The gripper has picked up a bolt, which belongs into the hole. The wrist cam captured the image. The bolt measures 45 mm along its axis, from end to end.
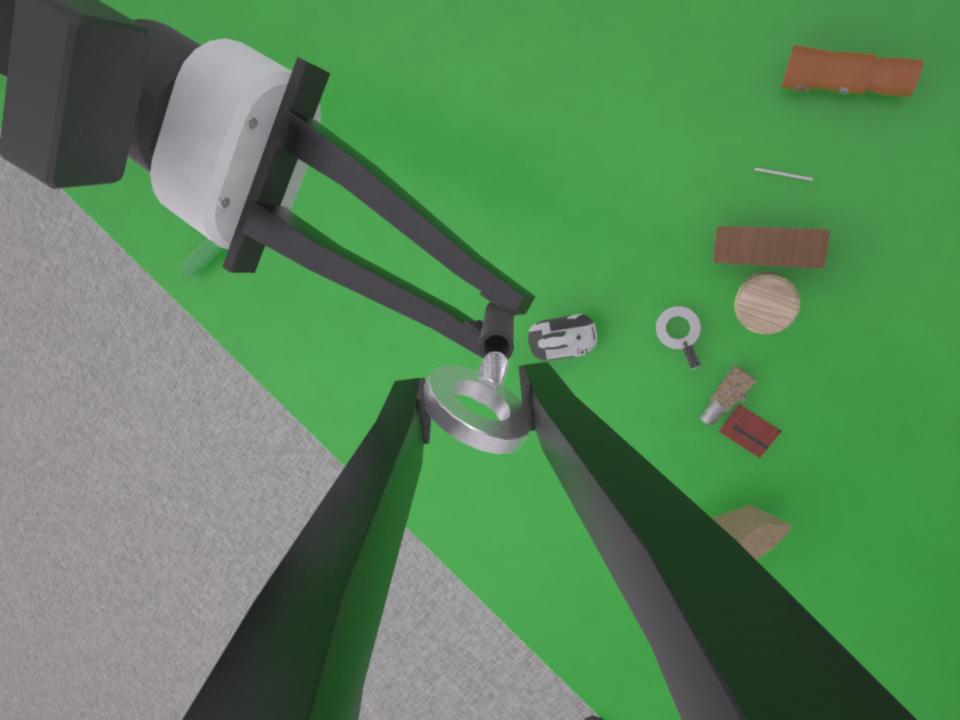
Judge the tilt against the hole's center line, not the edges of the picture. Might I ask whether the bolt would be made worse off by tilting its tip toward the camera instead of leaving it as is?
Yes
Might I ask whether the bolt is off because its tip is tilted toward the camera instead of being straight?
Yes
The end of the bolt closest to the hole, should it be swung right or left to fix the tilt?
It should be swung left.
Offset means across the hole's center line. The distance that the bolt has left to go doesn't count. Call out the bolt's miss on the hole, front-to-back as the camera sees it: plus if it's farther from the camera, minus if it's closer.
+2 mm
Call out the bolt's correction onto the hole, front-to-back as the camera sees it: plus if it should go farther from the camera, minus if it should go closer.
-2 mm
